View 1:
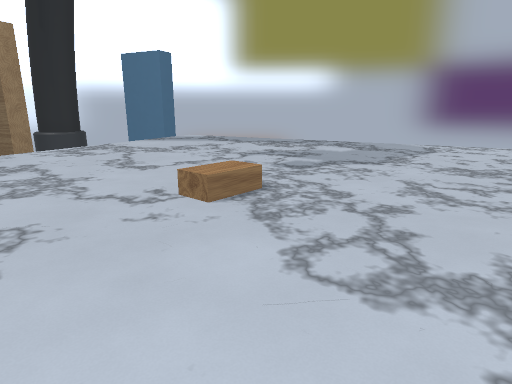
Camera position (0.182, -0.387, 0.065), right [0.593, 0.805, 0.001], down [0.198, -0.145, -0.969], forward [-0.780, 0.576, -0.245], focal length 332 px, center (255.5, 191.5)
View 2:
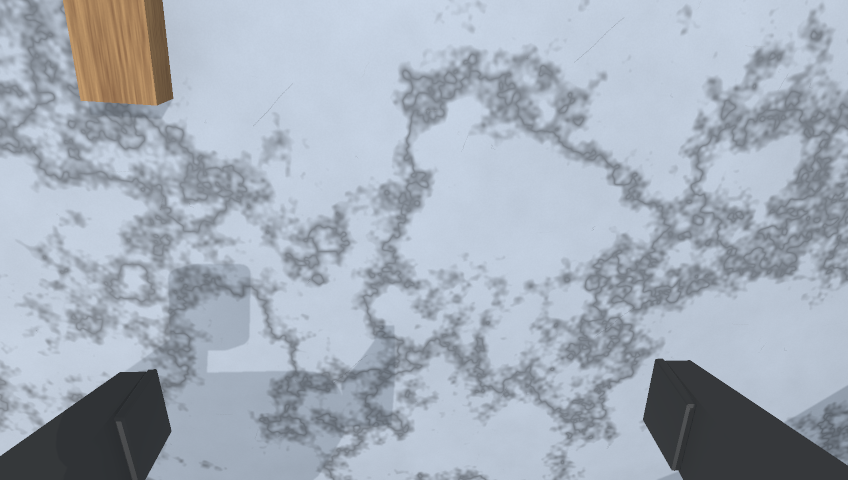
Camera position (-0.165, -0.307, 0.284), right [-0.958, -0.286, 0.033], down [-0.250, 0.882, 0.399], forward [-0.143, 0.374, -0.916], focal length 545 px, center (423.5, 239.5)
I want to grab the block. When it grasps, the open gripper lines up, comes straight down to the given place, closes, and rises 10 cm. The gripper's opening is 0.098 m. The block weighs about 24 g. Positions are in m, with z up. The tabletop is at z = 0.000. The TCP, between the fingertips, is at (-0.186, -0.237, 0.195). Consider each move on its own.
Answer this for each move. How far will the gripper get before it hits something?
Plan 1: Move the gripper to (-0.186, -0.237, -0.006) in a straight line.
About 0.196 m
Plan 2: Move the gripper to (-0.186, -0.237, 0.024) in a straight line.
All the way
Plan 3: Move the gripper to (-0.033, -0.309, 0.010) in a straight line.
All the way
